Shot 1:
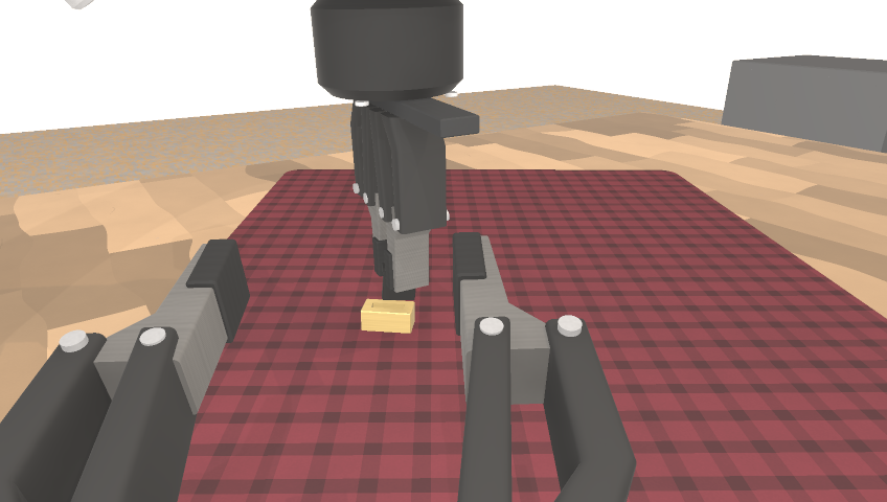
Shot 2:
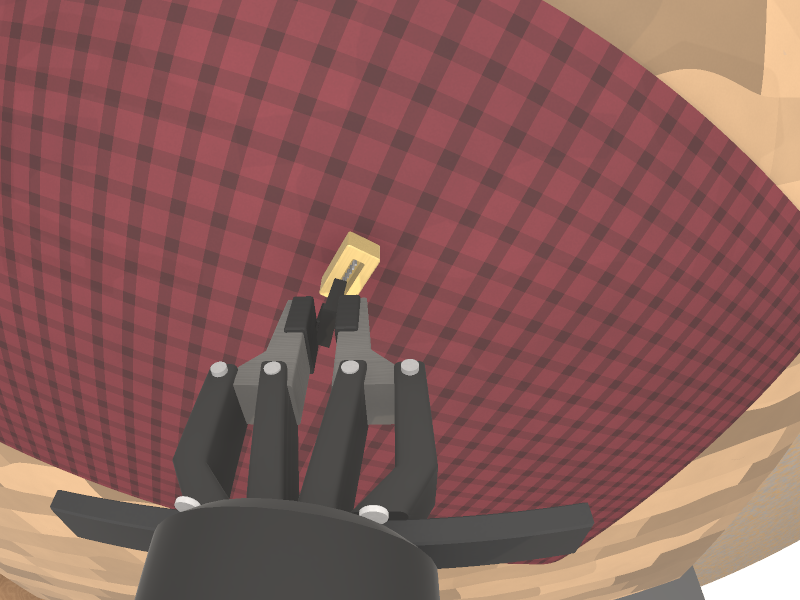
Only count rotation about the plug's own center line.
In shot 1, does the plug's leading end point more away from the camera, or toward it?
away
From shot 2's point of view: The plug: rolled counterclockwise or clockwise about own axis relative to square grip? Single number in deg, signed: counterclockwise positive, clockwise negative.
-17
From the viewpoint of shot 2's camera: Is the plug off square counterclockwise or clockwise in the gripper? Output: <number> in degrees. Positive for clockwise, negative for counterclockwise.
17
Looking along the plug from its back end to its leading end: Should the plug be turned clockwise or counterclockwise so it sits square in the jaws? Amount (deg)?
counterclockwise, 17°
